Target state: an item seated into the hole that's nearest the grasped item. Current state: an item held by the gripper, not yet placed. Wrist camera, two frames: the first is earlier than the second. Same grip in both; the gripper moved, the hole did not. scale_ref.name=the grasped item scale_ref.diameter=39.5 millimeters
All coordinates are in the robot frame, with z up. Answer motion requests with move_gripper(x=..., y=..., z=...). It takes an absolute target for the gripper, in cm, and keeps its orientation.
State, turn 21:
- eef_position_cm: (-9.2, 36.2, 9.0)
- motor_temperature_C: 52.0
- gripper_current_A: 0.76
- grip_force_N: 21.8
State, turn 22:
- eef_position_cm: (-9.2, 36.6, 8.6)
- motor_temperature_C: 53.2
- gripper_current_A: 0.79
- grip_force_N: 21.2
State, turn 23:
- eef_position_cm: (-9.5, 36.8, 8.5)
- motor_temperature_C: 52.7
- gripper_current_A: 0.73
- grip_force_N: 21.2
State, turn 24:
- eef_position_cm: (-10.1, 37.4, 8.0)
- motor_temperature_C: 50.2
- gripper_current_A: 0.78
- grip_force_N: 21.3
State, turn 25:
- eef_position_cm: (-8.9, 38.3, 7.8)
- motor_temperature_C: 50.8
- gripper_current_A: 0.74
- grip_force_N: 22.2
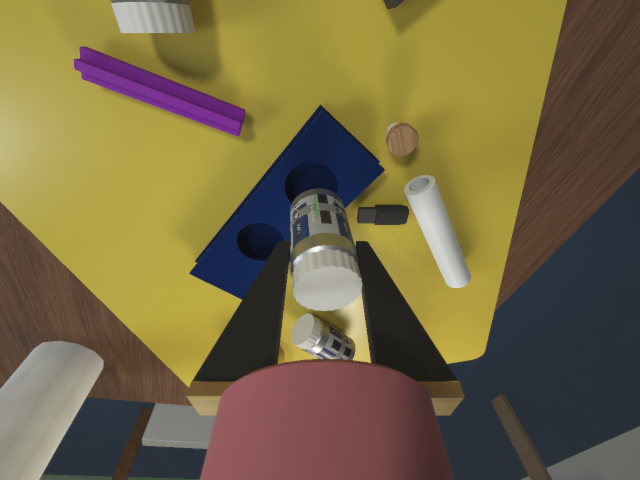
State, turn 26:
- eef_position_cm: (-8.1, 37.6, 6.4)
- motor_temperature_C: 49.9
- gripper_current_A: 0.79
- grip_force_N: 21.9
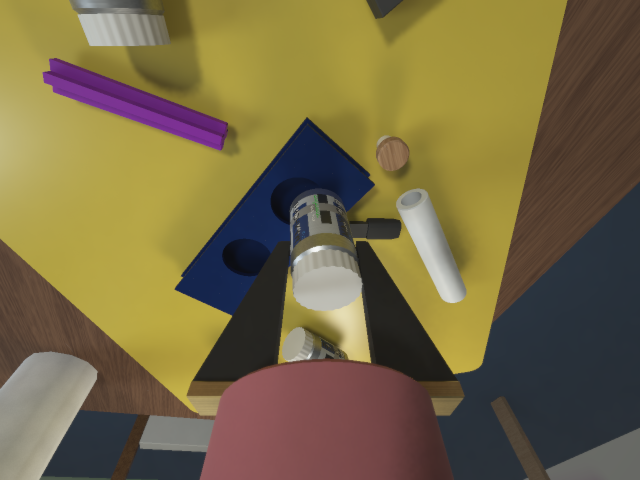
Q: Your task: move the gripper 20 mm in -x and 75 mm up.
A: move_gripper(x=-10.1, y=37.6, z=13.9)
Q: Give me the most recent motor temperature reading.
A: 49.9 C
